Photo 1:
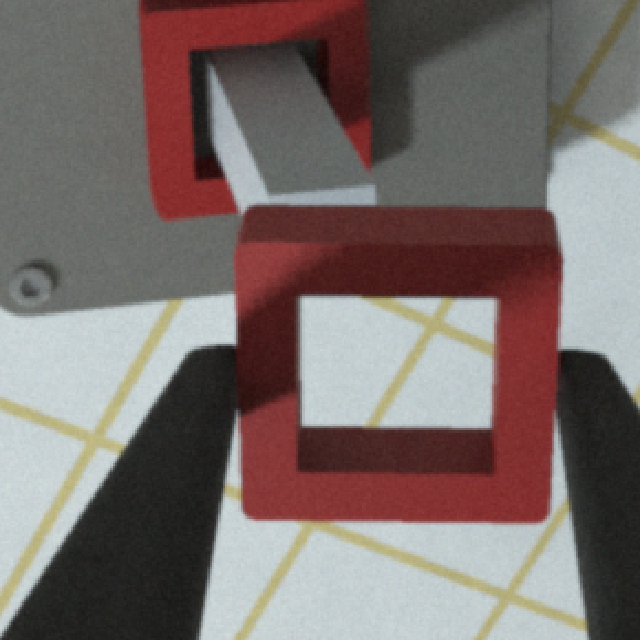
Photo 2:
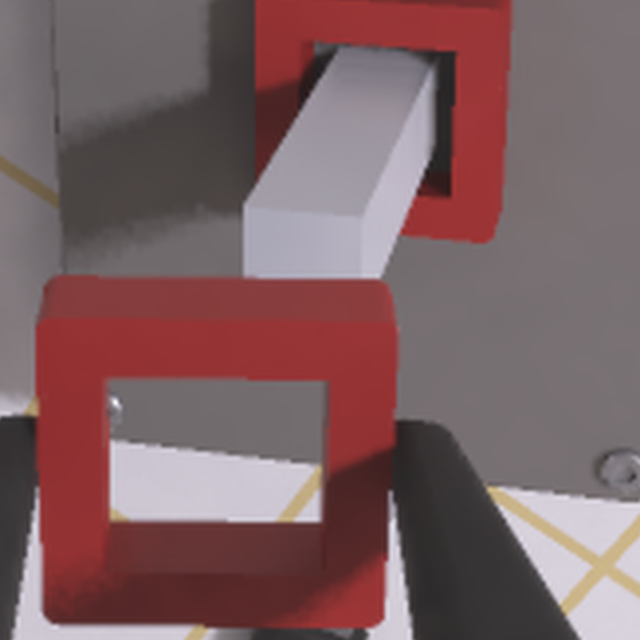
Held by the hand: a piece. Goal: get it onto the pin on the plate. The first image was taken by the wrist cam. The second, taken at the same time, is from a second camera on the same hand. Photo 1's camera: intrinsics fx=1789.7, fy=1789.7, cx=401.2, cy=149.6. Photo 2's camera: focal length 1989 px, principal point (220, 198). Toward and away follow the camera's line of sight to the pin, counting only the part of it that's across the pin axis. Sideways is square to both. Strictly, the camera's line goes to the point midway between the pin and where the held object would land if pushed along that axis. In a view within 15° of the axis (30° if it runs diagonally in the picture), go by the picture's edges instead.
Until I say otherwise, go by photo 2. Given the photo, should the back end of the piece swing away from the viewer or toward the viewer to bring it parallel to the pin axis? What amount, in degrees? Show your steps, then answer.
Leading end at (215, 429)
10 mm back along its center line: (215, 489)
If it were straight, that would be at (185, 488)
The difference has a component of 10.6 px toward the viewer
At about 10.22 px/mm, that's 10.6 / 10.22 = 1.0 mm
Its back end leans asin(1.0 / 10) = 6° that way, so its leading end points away from the viewer
Answer: 6° away
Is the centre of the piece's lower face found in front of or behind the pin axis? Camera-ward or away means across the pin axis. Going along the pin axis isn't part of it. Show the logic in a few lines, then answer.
Photo 2: leading end at (215, 429), pin at (301, 267)
Photo 1: leading end at (397, 343), pin at (323, 239)
Let g be the gap along the axis, d the offset away from photo 2's camera, and s the offset to the right in photo 2
s ≈ -0.4 mm
In photo 2 it looks 15.8 mm out along the axis: 0.46 g + 0.89 d = 15.8
In photo 1 it looks 11.9 mm out along the axis: 0.45 g - 0.63 d - 0.64 s = 11.9
Solving: g = 29.4 mm, d = 2.5 mm
Answer: behind
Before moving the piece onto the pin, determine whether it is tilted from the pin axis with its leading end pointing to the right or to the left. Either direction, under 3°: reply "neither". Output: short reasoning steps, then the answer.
Leading end at (215, 429)
10 mm back along its center line: (215, 489)
If it were straight, that would be at (185, 488)
The difference has a component of 26.6 px to the right
At about 12.3 px/mm, that's 26.6 / 12.3 = 2.2 mm
Its back end leans asin(2.2 / 10) = 13° that way, so its leading end points to the left
Answer: left
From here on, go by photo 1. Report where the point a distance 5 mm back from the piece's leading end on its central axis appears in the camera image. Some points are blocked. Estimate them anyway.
(397, 369)
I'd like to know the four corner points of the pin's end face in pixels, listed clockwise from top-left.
(268, 196), (375, 185), (377, 282), (272, 294)
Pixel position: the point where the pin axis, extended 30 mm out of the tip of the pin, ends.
(385, 368)
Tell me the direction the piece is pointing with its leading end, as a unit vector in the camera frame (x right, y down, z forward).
[0.00, -0.38, 0.92]
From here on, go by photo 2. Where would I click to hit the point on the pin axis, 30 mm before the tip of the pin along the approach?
(228, 412)
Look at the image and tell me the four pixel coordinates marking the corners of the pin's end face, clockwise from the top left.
(243, 206), (362, 217), (360, 327), (243, 315)
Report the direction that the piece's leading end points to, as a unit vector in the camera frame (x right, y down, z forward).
[0.00, -0.38, 0.92]
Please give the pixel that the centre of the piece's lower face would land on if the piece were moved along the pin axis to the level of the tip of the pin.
(288, 285)
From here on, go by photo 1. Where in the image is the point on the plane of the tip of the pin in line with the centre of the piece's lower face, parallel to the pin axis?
(335, 220)
